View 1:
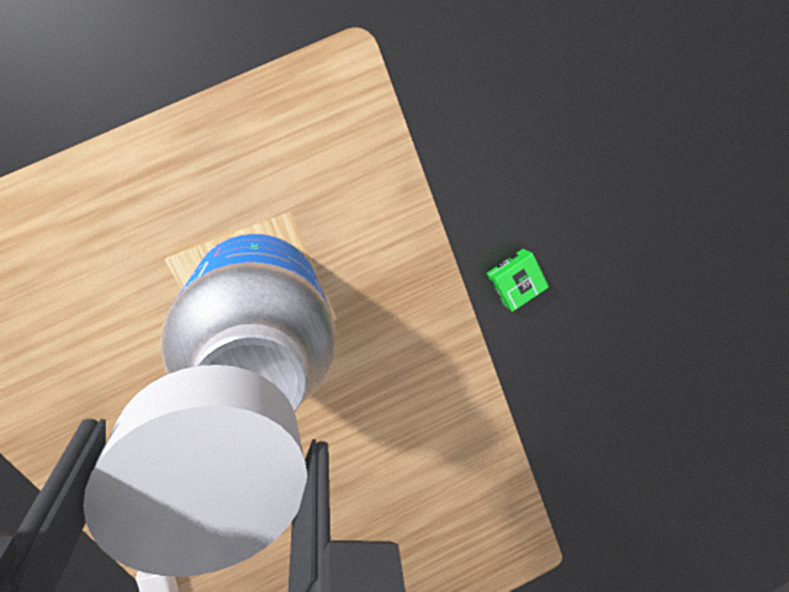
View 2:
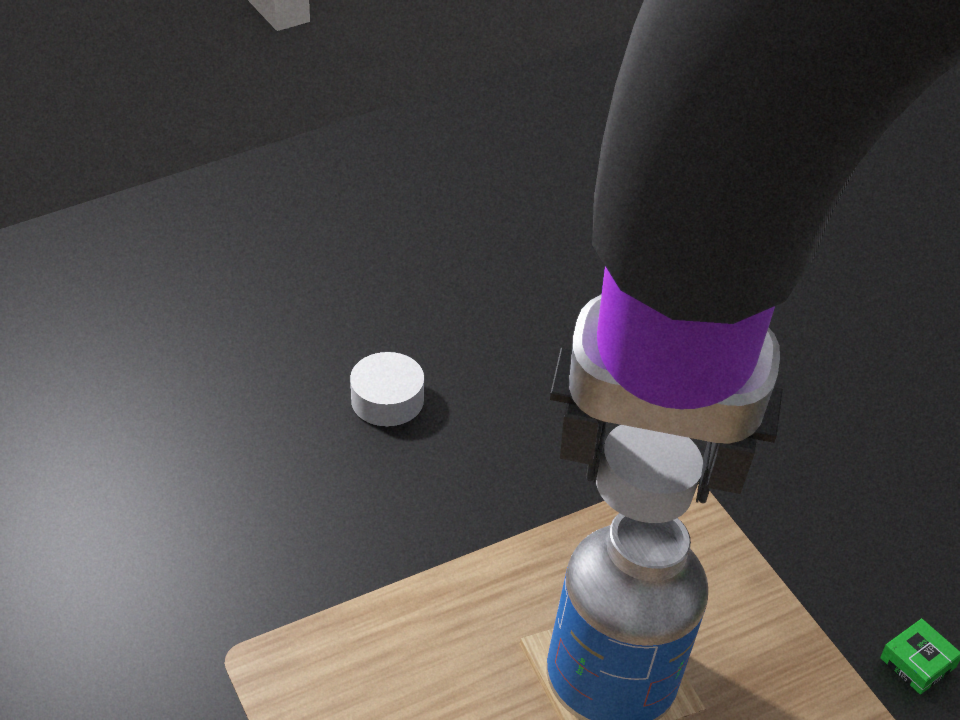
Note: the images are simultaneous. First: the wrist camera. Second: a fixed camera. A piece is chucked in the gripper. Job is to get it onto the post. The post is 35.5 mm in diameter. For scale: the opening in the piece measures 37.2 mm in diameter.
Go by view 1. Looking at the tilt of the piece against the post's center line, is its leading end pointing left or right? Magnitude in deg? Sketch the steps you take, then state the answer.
Leading end at (211, 441)
10 mm back along its center line: (207, 468)
If it were straight, that would be at (205, 469)
The difference has a component of 2.2 px right
At about 4.83 px/mm, that's 2.2 / 4.83 = 0.5 mm
Its back end leans asin(0.5 / 10) = 3° that way, so its leading end points left
So: Left, 3 deg
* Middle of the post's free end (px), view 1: (250, 387)
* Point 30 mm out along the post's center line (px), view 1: (245, 447)
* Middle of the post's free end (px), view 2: (650, 535)
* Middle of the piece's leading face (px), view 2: (644, 485)
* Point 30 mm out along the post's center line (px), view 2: (663, 489)
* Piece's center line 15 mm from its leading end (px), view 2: (652, 461)
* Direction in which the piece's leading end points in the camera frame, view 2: [-0.15, 0.73, 0.66]
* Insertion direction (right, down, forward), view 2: [-0.10, 0.73, 0.67]
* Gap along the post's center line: 29.1 mm
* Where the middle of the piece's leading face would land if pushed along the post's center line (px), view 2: (632, 530)
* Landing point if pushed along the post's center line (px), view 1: (223, 383)
